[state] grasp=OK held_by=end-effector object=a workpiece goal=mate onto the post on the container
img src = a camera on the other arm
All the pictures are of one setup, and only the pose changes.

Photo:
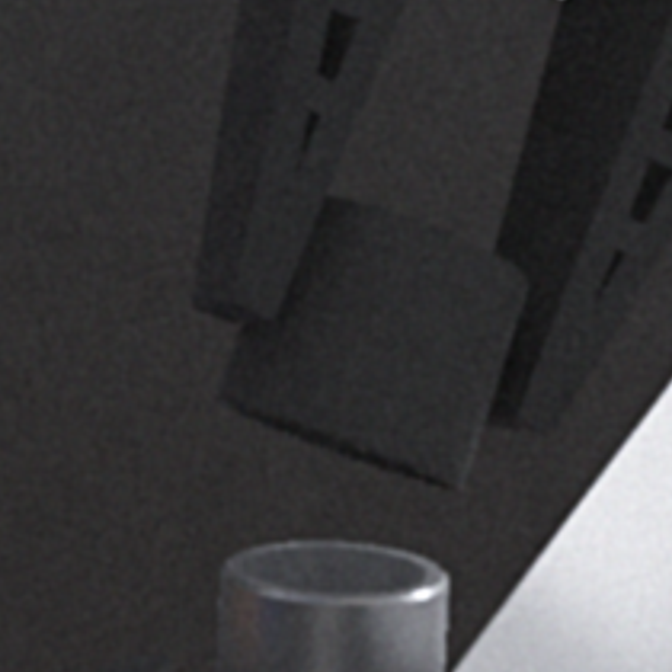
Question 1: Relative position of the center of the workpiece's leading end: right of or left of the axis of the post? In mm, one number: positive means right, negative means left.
-0.5
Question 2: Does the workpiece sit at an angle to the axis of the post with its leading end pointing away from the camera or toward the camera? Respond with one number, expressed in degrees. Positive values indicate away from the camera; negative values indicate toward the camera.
-13

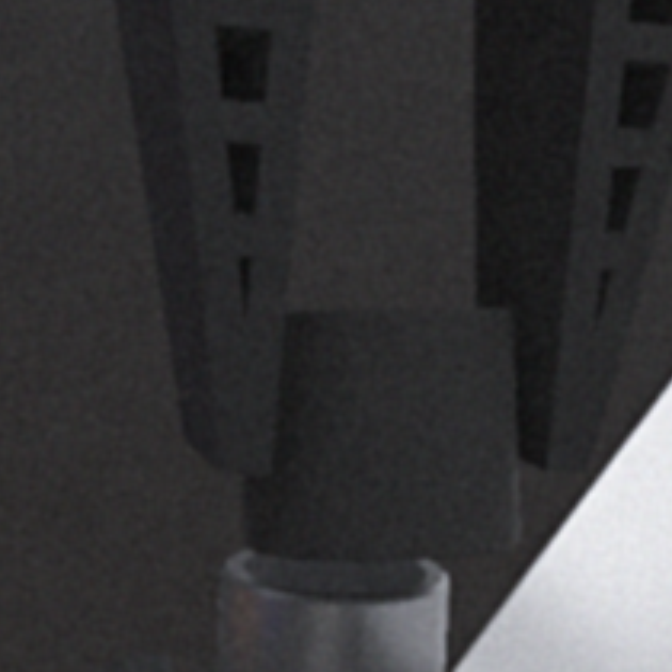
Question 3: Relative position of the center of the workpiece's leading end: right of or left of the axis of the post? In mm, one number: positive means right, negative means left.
4.0
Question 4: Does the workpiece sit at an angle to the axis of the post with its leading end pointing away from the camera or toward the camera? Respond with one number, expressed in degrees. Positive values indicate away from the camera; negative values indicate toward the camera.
-6

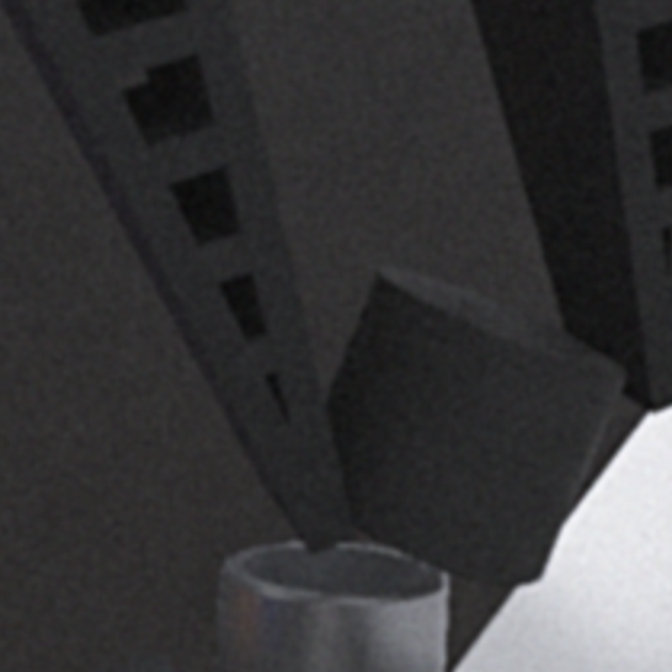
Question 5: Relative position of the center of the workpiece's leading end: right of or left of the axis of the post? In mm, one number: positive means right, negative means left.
7.6
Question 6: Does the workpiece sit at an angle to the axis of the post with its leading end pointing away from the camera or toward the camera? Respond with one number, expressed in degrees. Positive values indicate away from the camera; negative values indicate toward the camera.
4

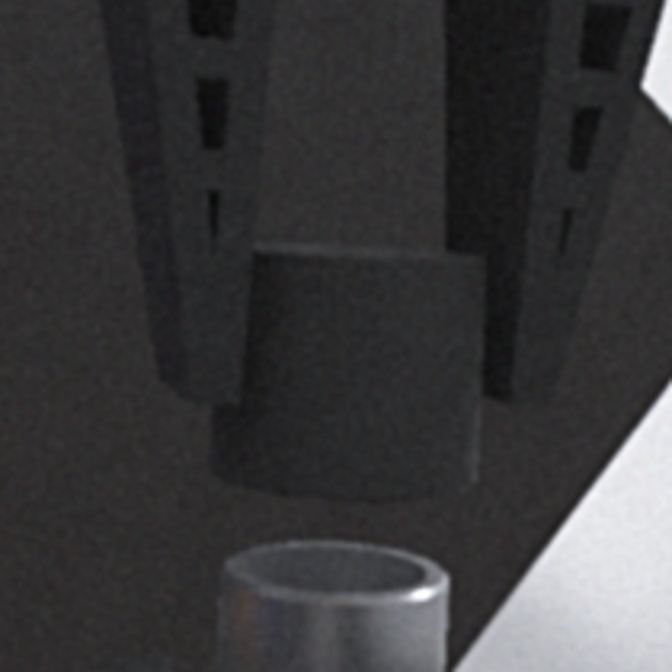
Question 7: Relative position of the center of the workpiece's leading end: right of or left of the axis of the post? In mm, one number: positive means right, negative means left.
0.2
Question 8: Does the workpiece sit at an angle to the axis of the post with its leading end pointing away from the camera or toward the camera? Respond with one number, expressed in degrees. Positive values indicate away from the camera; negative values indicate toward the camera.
0

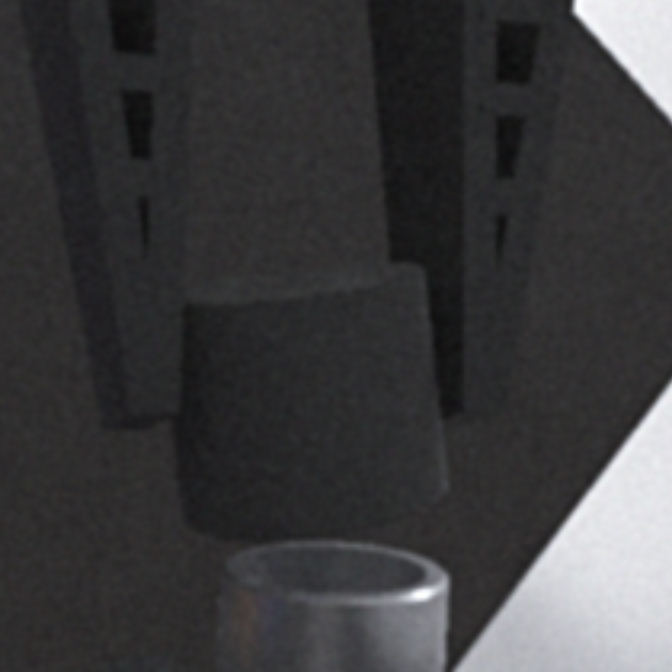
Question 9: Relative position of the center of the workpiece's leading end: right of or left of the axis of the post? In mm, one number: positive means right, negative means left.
-2.2
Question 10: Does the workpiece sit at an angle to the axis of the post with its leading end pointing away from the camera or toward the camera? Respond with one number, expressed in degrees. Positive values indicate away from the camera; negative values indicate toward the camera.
3
